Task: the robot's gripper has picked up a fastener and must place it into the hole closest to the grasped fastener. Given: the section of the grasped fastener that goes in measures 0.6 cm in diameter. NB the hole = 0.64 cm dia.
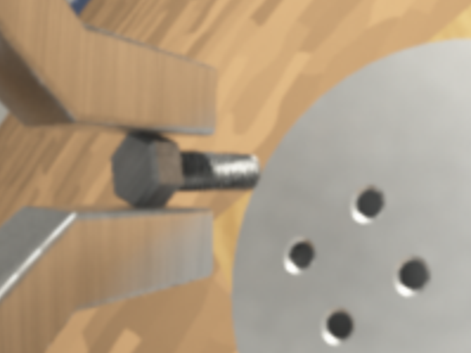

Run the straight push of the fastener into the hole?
No. Swing the fastener's tail end 10° toward the top of the picture, pivoting on its tip. Shift the fastener 2 mm toward the top of the picture and 2 mm toward the viewer. Then slide it straight in.
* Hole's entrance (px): (367, 203)
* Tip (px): (247, 172)
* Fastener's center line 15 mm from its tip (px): (180, 170)
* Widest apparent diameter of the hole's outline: 30 px
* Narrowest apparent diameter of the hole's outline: 27 px
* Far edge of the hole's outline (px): (355, 199)
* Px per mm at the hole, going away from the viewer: 4.2
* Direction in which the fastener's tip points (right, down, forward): [0.62, 0.02, 0.79]
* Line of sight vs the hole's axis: 25°
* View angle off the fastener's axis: 39°
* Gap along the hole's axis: 42 mm
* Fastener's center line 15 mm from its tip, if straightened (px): (186, 153)
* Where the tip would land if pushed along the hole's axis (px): (357, 207)
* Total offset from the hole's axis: 2 mm
